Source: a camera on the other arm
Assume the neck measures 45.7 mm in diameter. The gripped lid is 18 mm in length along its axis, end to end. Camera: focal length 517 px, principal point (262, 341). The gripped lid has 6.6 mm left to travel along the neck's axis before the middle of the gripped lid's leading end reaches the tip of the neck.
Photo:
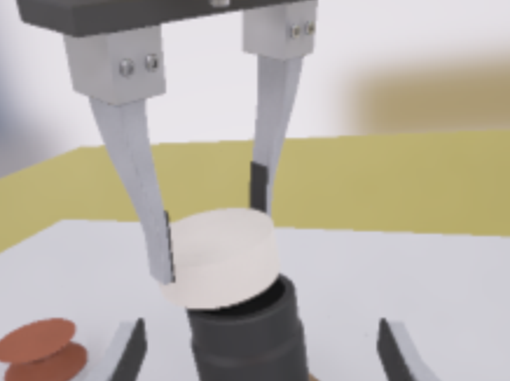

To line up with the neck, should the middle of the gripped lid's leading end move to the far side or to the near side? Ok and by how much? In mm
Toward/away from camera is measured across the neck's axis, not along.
Near side, 6.0 mm
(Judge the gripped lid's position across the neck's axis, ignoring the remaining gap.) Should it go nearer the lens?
Yes
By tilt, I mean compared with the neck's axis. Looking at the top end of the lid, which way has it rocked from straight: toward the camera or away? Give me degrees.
Toward the camera, 3°
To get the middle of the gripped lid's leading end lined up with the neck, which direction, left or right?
Right
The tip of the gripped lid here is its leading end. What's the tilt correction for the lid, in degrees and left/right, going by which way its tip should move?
2° left
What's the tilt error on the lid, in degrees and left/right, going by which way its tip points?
2° right
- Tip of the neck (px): (239, 293)
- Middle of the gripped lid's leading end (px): (220, 275)
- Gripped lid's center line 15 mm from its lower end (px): (212, 242)
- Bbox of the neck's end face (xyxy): [186, 269, 292, 321]
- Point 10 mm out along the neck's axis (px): (235, 270)
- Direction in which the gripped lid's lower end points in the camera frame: [0.17, 0.79, 0.59]
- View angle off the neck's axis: 63°
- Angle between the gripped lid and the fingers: 12°
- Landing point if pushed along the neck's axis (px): (223, 289)
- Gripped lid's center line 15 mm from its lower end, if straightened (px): (213, 241)
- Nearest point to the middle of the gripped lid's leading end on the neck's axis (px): (237, 278)
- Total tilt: 4°
